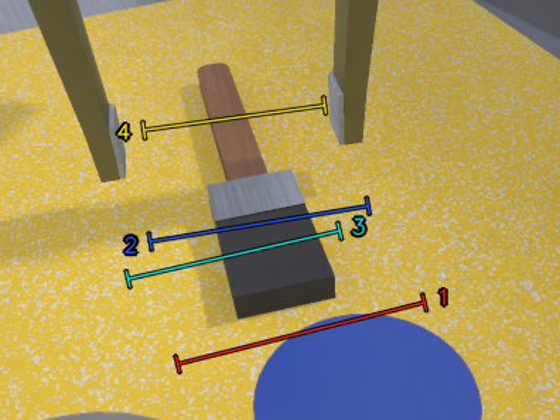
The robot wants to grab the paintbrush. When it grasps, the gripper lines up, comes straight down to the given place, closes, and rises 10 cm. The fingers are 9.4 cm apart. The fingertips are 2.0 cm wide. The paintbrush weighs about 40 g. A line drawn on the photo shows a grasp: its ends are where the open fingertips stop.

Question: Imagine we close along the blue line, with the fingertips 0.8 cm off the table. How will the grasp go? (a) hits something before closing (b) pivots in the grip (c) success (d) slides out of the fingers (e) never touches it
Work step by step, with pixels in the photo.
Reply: Open fingertips: [150, 241] and [368, 206]
Way in: clear.
The fingers overlap it by 0.5 cm from their tips.
Width at the pads: 3.9 cm
Once gripped, the pads press on it head-on.
Weight: about 40 g
Center of mass: [248, 181], 3.2 cm horizontally from the middle of where it's gripped
The pads can hold that.
Answer: c
